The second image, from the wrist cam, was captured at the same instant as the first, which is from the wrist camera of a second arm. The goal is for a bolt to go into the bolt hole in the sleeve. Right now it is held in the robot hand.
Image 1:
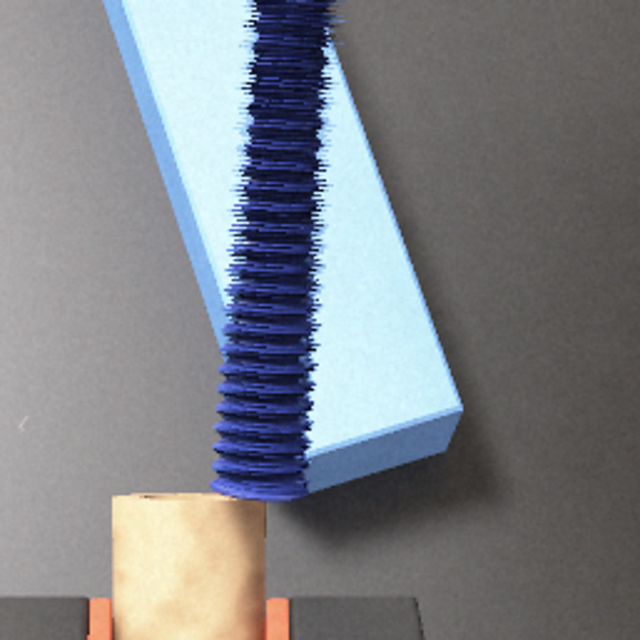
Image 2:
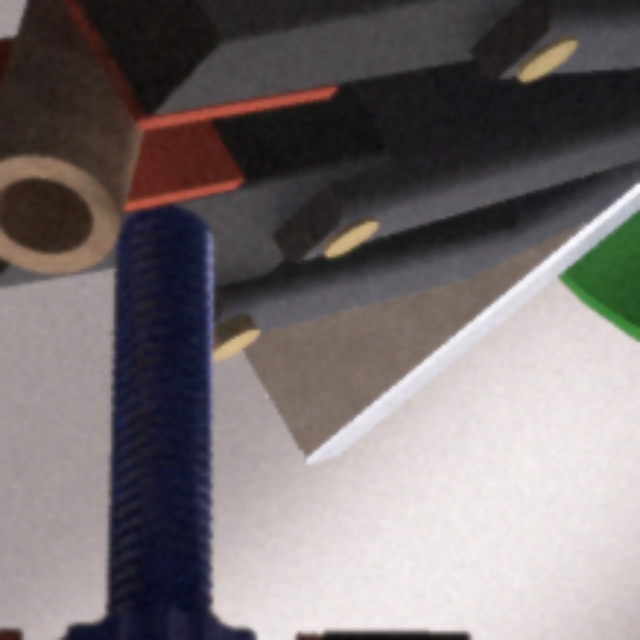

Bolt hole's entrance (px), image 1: [189, 497]
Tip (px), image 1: [259, 493]
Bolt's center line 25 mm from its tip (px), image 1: [289, 57]
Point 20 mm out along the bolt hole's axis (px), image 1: [189, 168]
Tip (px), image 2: [164, 237]
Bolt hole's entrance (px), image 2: [43, 216]
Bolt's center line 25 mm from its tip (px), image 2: [159, 554]
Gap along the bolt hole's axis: 0.5 mm
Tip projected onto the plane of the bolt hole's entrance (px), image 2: [165, 231]
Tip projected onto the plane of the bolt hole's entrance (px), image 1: [259, 502]
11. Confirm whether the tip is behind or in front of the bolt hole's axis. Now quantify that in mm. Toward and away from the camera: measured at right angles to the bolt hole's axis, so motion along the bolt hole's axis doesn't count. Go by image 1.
In front, 6.3 mm
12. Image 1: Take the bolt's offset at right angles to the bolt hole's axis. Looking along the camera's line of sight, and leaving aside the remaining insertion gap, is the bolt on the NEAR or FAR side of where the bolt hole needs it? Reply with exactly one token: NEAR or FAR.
NEAR
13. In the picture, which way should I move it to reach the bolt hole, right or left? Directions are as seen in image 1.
left
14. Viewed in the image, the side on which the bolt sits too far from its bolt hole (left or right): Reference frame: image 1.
Right
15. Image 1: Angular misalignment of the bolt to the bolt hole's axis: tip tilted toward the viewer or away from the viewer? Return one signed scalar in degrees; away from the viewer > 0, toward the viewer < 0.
7.4
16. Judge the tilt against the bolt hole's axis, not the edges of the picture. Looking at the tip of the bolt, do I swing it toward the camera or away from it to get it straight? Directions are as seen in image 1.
Toward
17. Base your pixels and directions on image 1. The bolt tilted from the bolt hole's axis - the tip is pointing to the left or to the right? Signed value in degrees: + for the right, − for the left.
-3.7
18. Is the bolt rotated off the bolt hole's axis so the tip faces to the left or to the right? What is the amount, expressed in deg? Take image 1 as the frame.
Left, 3.7°
